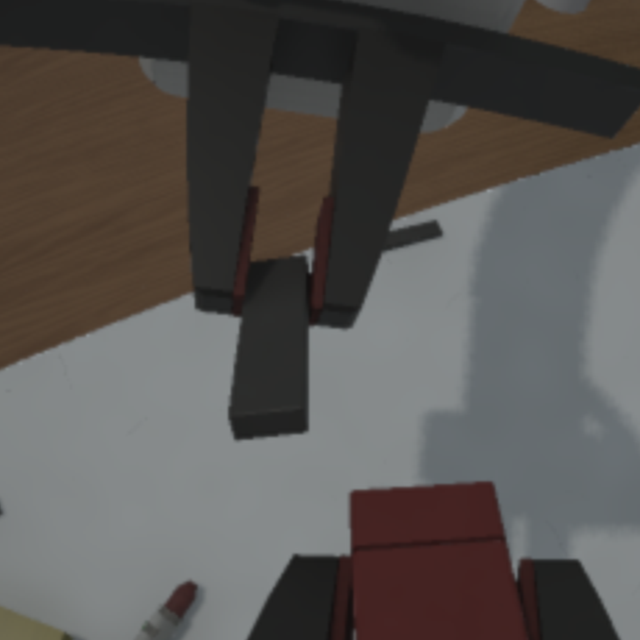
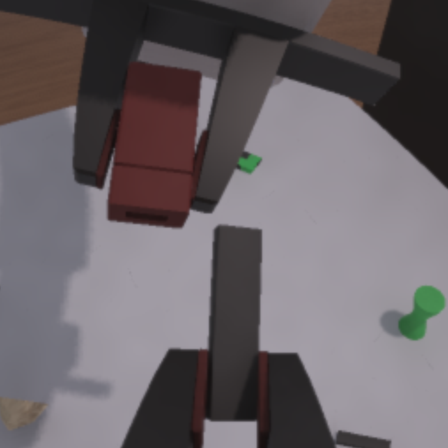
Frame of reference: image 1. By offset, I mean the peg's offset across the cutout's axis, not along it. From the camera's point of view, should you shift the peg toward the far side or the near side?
The far side

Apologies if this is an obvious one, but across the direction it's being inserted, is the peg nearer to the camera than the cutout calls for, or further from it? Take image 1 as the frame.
nearer

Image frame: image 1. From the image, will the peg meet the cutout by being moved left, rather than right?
No
